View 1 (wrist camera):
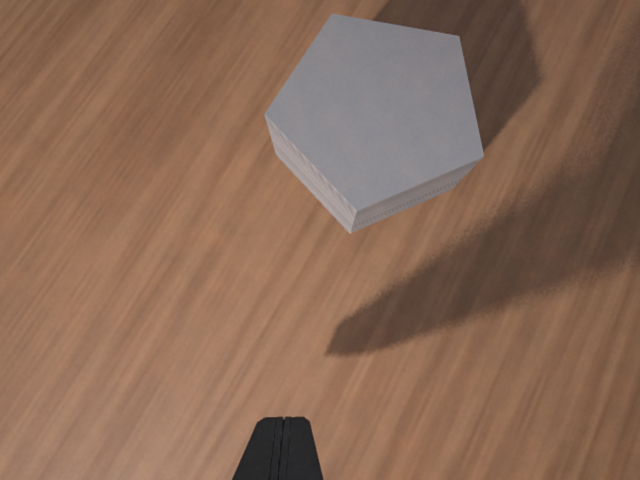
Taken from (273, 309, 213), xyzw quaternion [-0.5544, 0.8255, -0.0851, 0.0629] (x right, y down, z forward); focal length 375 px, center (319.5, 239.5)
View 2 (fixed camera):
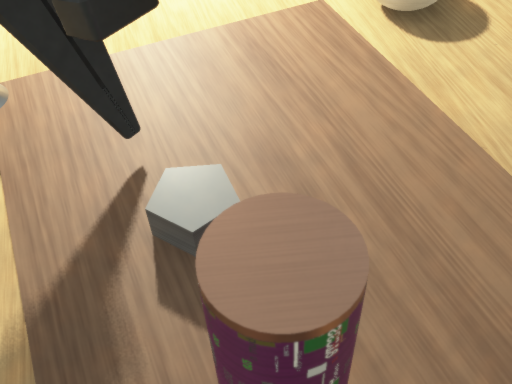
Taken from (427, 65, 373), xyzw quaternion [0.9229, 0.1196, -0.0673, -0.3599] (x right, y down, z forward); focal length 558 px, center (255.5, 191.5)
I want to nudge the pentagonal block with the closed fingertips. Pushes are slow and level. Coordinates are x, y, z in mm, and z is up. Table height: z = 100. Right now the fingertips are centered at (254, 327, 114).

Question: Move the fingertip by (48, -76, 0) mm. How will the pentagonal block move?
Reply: It slides, and turns counterclockwise by about 20° (seen from above).
